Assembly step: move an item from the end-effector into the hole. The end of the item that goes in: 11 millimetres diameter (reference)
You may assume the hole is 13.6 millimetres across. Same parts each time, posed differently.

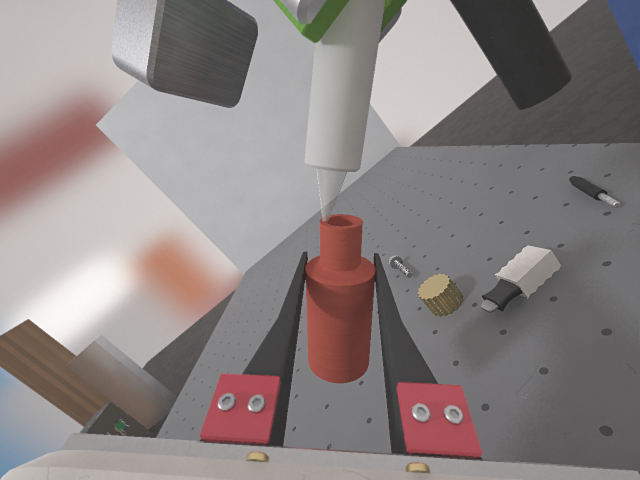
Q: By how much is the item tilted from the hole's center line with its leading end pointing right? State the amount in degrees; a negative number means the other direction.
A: -7
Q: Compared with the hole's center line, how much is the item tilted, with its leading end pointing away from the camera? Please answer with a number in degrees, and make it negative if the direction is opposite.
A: -4
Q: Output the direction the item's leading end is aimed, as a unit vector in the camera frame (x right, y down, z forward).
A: [-0.11, 0.94, 0.33]

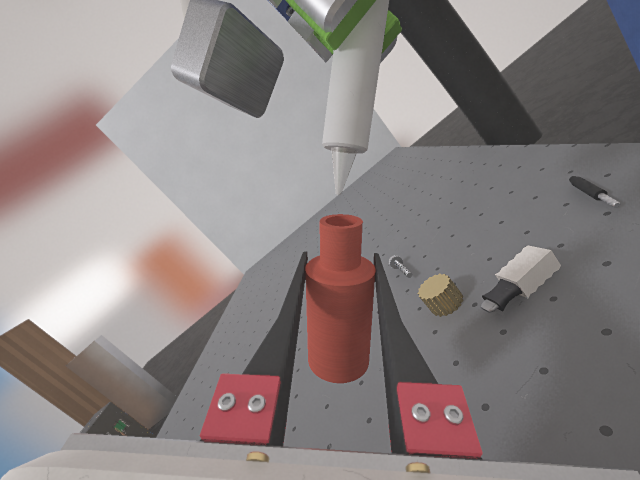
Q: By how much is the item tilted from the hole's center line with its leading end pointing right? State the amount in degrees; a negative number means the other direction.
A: -7
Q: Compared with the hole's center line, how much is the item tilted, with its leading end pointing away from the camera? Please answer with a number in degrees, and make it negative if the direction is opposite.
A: -15
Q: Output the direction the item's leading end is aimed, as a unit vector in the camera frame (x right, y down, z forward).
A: [-0.13, 0.98, 0.14]

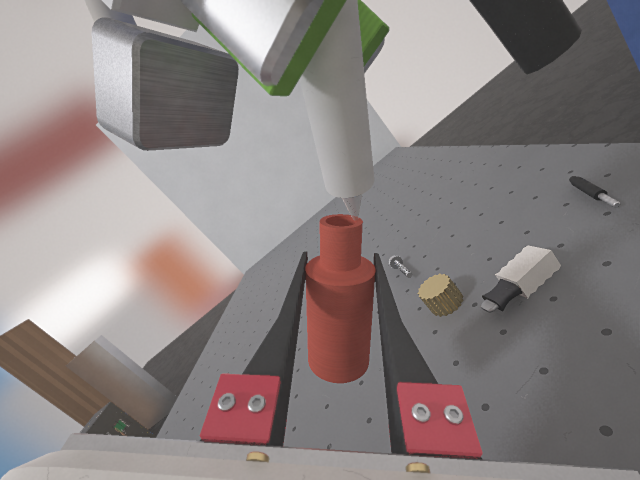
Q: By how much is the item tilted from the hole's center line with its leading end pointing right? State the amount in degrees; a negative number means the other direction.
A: 9
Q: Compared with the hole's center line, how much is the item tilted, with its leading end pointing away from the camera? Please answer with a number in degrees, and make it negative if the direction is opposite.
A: 24
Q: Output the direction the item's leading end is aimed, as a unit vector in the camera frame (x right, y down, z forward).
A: [0.20, 0.68, 0.71]
